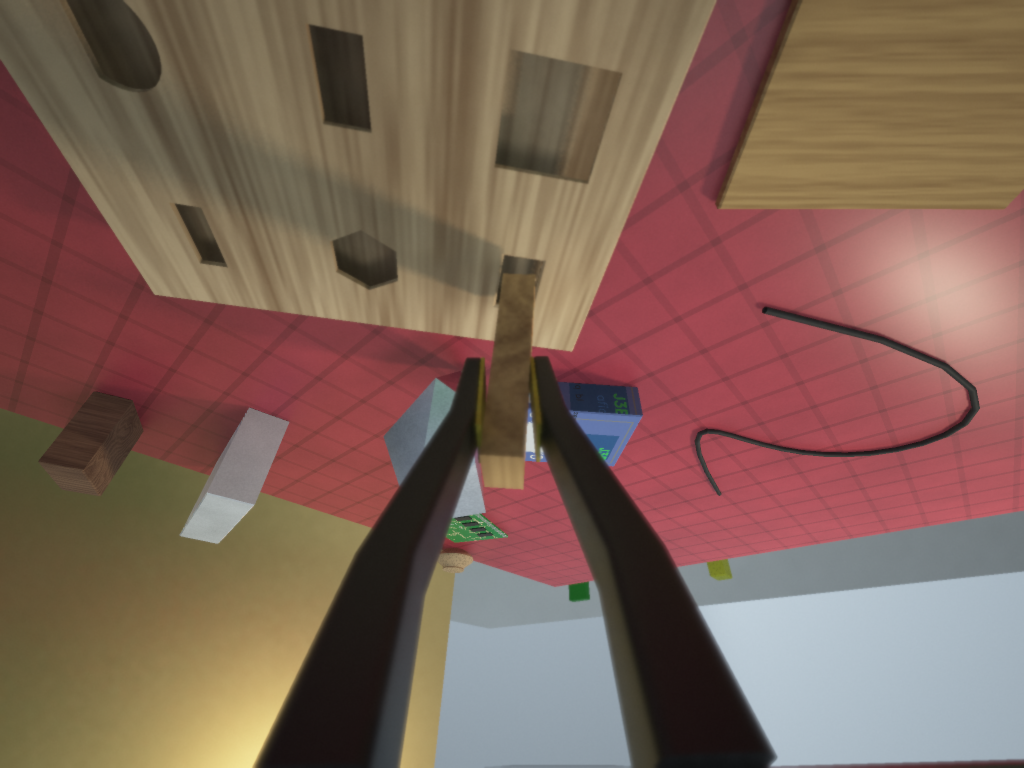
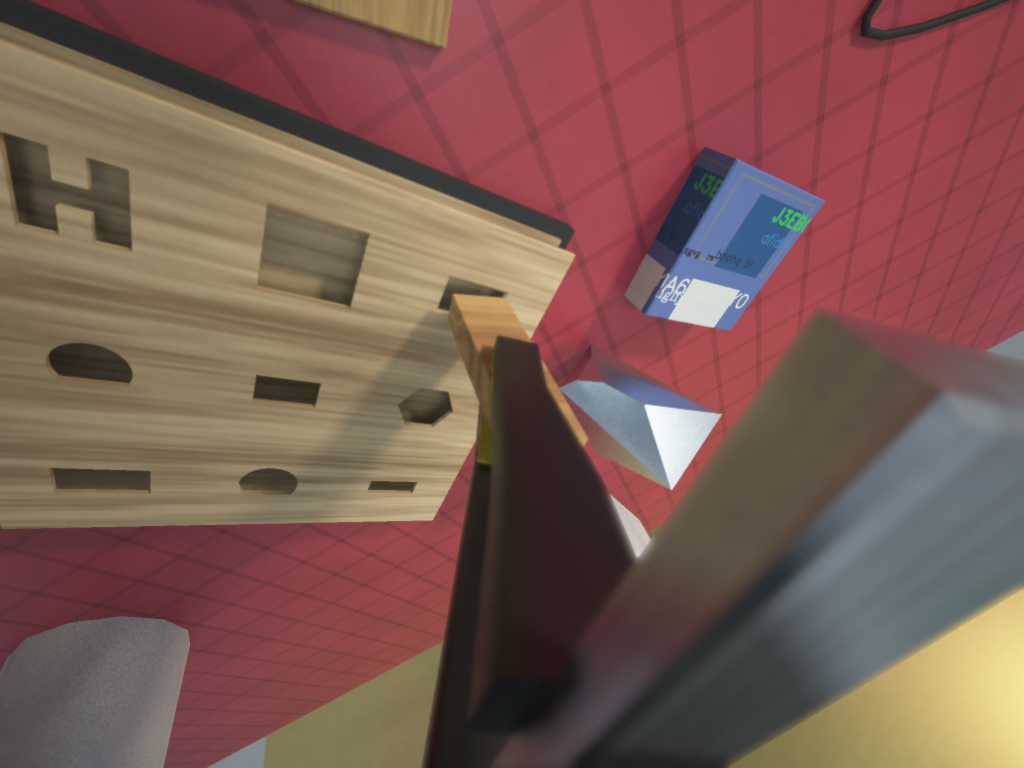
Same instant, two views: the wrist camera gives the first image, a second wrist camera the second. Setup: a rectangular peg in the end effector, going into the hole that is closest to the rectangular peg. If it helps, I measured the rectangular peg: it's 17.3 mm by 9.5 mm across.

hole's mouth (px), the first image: (517, 285)
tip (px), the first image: (519, 296)
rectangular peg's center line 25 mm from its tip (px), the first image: (513, 358)
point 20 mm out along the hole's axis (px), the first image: (516, 330)
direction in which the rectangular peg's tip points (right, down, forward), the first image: [0.07, -0.81, 0.59]
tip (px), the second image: (476, 309)
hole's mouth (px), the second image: (472, 302)
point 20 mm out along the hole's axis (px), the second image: (488, 336)
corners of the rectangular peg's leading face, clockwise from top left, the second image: (453, 293), (506, 298), (498, 323), (447, 320)
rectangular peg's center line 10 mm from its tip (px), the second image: (485, 327)
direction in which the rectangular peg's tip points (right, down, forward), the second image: [-0.32, -0.67, 0.67]
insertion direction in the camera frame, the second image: [-0.30, -0.64, 0.71]
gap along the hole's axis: 5.2 mm
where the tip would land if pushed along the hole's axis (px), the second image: (472, 300)
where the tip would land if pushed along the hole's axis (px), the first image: (519, 285)
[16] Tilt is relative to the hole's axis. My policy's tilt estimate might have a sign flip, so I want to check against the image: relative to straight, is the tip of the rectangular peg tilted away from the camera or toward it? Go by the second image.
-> The tip is tilted toward the camera.
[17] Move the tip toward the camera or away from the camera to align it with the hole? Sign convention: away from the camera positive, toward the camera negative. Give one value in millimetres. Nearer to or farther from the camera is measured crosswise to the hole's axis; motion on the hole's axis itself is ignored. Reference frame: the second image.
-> 0.4
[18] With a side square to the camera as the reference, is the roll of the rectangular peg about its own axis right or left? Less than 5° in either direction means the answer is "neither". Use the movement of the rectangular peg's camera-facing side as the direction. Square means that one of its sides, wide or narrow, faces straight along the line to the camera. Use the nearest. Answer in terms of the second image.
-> right
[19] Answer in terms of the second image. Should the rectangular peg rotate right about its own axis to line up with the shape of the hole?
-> yes
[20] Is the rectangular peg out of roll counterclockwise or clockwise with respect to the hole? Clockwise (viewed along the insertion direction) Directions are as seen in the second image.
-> counterclockwise
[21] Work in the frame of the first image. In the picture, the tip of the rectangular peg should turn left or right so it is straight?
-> left
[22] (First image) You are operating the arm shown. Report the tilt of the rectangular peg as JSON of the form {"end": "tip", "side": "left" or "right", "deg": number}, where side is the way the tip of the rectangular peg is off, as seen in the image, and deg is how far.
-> {"end": "tip", "side": "right", "deg": 2.3}
